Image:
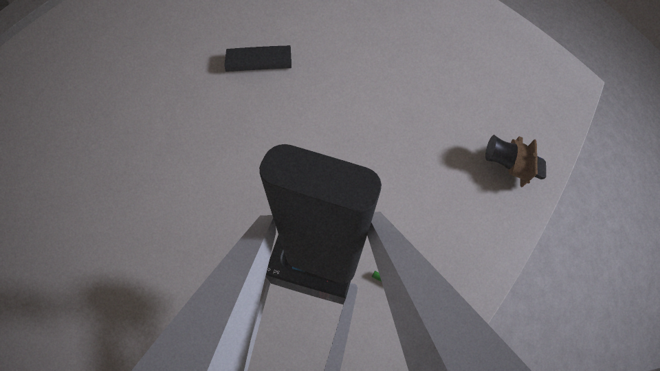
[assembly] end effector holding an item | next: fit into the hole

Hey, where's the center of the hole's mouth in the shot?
(314, 261)

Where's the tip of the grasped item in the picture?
(321, 261)

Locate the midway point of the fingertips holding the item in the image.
(320, 221)

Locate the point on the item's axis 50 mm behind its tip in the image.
(320, 229)

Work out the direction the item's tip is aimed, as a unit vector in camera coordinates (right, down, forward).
[-0.01, 0.49, 0.87]

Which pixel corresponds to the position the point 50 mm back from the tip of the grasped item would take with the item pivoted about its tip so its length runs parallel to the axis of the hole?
(320, 233)

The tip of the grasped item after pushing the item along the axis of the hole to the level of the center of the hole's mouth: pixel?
(321, 272)

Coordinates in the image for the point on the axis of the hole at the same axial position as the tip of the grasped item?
(312, 249)

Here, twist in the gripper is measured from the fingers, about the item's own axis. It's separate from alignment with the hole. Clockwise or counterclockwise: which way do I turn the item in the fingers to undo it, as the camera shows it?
counterclockwise

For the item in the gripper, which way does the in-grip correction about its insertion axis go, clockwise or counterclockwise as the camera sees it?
counterclockwise

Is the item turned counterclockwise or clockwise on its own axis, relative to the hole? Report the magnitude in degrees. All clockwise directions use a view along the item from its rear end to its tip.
clockwise, 4 deg

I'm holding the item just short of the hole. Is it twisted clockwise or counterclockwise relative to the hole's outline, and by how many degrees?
Clockwise, 4 degrees.

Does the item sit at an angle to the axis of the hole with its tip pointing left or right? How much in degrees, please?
0 deg

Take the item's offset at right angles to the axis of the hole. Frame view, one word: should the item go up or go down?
up

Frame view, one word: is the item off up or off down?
down

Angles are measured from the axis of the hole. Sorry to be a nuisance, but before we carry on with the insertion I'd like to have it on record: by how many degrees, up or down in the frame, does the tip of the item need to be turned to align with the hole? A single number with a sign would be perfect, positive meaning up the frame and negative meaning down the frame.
+2°

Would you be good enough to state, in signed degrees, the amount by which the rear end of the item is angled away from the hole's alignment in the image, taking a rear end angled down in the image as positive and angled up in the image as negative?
-2°
